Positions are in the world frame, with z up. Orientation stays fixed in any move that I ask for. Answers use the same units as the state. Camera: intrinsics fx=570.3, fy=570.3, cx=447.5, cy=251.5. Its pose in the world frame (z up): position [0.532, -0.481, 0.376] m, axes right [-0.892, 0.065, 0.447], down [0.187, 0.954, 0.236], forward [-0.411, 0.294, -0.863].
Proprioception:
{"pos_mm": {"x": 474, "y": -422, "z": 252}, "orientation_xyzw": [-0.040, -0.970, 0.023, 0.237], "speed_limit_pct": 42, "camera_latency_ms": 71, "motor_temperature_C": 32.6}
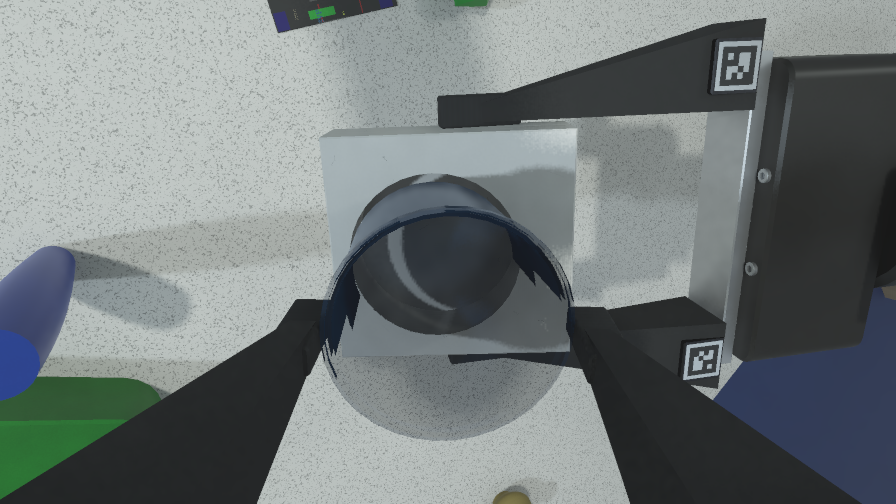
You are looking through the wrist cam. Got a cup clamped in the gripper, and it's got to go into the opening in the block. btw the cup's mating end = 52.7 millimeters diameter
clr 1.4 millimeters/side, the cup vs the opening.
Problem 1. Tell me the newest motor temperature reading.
32.6 C
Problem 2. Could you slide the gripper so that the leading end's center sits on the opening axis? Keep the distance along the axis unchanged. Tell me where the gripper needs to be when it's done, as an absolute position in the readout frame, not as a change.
{"x": 474, "y": -422, "z": 252}
